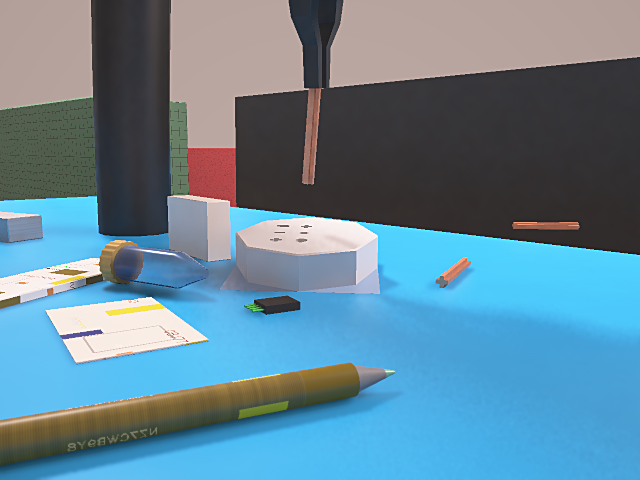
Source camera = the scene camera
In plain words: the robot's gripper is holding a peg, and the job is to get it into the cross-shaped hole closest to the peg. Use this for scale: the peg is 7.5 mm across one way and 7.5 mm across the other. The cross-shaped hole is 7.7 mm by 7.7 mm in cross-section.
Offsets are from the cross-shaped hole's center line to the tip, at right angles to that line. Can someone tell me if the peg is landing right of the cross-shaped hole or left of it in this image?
It's landing right of it.

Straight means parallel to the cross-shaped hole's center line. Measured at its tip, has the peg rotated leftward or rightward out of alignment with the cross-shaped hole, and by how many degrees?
Leftward, 4°

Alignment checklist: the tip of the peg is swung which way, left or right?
left
